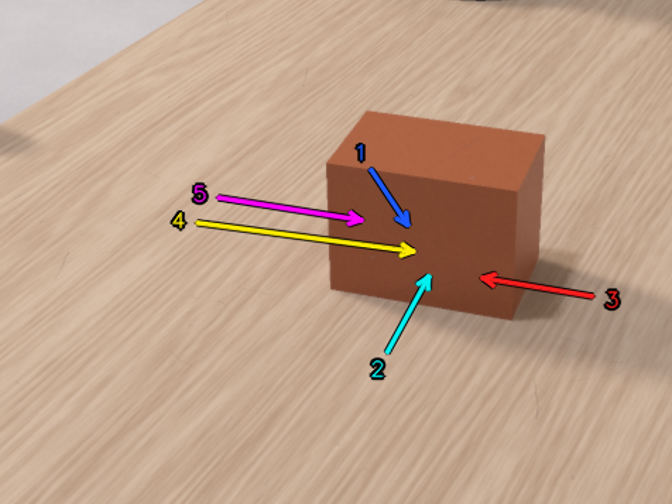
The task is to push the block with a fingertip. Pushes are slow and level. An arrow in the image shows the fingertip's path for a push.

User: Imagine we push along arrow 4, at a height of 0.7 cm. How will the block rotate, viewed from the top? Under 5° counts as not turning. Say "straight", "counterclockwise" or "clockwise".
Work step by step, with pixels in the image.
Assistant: The push goes from (197, 222) to (412, 251).
In the image, it goes mostly right.
The center of mass is at (437, 212). Projected to the push's height, it's at (436, 254).
The push's line passes through the center of mass.
Pushing right, through the center of mass, slides it with almost no turn.
Answer: straight
